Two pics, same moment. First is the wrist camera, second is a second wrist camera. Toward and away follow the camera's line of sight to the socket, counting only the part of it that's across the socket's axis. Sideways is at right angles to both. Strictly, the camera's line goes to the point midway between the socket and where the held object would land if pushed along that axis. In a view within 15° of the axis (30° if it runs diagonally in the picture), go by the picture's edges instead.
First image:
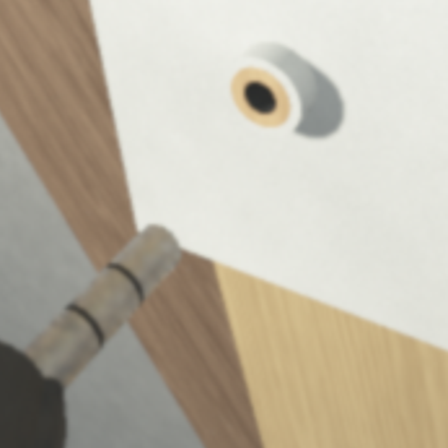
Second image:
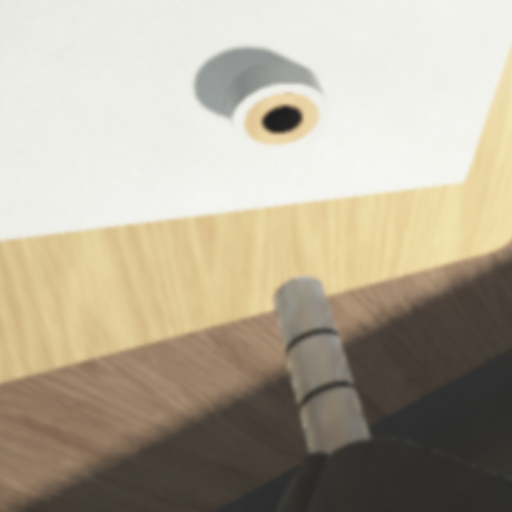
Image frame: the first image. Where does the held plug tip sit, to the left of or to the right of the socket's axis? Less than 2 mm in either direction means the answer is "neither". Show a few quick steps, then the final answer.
Tip at [166, 239], socket at [260, 97]
Gap along the axis ≈ 34.9 mm
Pushed straight in, it lands at [287, 109]
Its miss has a component of 28.3 px to the right
Scale that way ≈ 6.01 px/mm
Offset = 28.3 / 6.01 = 4.7 mm
Answer: Right
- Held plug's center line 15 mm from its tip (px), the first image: [92, 317]
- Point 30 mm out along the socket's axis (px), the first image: [156, 200]
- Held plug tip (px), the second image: [296, 286]
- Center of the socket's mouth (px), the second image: [282, 119]
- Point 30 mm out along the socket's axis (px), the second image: [326, 257]
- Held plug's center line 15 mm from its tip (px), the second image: [323, 385]
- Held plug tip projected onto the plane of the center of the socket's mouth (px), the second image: [248, 116]
